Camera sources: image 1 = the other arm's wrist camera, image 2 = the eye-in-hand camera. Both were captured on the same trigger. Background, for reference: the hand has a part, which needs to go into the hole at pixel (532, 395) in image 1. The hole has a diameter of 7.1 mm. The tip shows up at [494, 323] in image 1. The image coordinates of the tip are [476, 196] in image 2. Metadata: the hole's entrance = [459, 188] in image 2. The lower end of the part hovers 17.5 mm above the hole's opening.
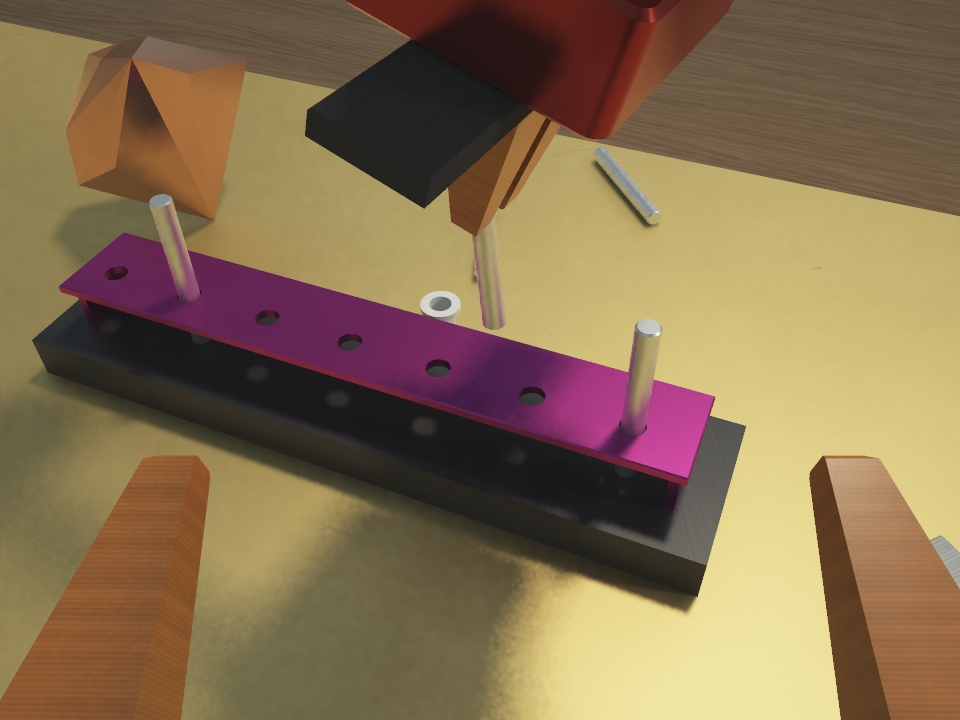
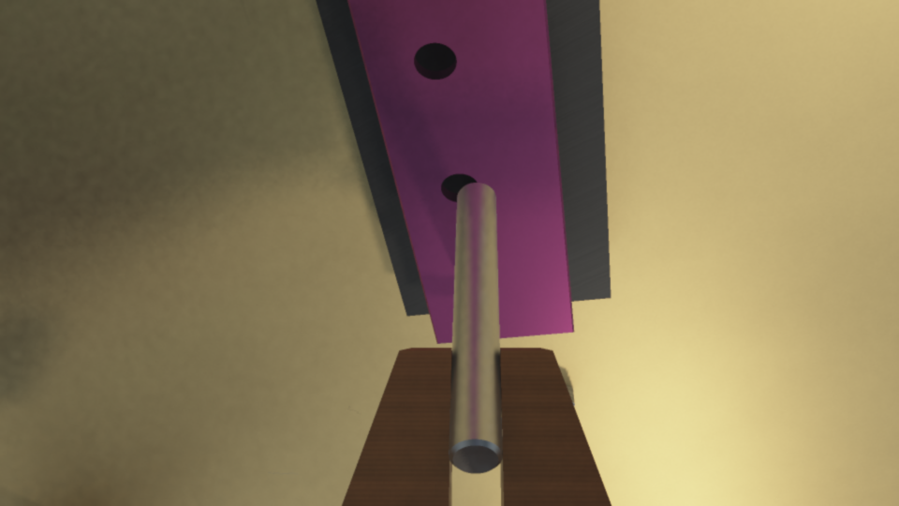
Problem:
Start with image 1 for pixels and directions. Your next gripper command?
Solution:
Tilt the part's rear end 5° right and 2° towards the camera, pivoting on its tip. Move the part 10.2 mm right and 9.0 mm towards the camera. Then slide it straight in.
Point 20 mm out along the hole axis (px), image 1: [534, 340]
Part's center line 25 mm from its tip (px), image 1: [485, 243]
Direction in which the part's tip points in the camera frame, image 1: [0.10, 0.75, 0.66]
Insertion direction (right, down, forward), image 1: [0.01, 0.72, 0.69]
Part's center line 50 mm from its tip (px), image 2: [475, 445]
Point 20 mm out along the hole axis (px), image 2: [458, 265]
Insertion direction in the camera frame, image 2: [0.02, -0.71, 0.71]
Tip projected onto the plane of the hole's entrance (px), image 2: [476, 130]
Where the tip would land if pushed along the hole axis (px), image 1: [494, 371]
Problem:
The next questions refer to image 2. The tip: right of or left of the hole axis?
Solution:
Right
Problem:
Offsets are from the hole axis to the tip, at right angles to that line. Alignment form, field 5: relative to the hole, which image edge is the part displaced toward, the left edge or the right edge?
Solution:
Right edge
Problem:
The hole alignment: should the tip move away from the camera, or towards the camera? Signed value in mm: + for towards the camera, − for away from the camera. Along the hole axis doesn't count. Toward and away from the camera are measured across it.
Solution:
-13.3
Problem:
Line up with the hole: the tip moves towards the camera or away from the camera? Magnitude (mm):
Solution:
Away, 13.3 mm
